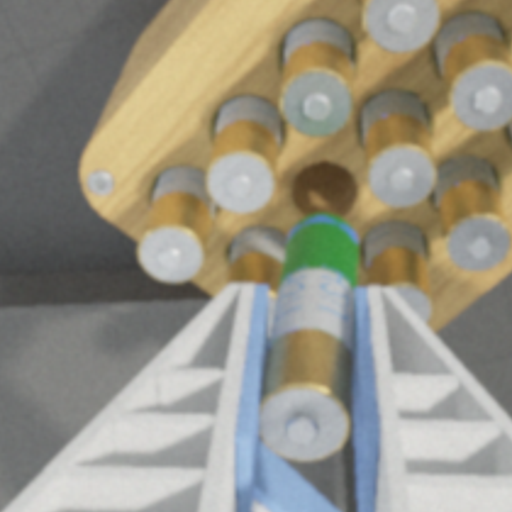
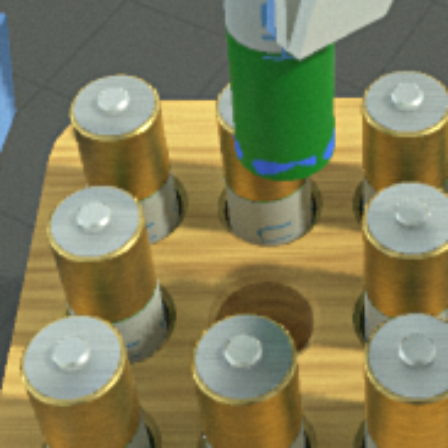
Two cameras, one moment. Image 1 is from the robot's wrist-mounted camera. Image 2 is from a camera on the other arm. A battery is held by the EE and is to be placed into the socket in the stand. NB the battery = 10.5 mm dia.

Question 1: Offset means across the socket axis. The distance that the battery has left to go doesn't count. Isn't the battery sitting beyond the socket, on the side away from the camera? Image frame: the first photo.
No
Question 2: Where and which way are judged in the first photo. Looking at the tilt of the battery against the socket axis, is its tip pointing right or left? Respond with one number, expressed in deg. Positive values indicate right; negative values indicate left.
+3
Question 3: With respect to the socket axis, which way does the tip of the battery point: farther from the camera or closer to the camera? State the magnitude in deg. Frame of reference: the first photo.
Farther, 4°
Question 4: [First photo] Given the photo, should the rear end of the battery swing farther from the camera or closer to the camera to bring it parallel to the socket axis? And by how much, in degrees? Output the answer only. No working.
Farther, 4°
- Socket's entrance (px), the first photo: [324, 194]
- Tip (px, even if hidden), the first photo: [322, 244]
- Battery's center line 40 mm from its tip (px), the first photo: [304, 403]
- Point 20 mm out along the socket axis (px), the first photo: [324, 254]
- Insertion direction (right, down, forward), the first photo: [0.01, -0.57, 0.82]
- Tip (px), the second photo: [285, 148]
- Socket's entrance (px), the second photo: [264, 318]
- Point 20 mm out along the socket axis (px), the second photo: [251, 212]
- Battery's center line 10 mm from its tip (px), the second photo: [282, 76]
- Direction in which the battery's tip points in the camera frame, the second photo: [0.02, 0.76, 0.65]
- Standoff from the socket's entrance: 26.0 mm
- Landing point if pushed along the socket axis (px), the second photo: [297, 292]
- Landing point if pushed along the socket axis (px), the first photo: [323, 166]
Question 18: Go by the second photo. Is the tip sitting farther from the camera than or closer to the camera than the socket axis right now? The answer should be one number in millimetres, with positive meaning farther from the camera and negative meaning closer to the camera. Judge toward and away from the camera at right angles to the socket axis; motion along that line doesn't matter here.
+3.2
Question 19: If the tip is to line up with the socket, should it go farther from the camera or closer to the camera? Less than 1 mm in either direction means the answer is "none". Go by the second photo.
Closer
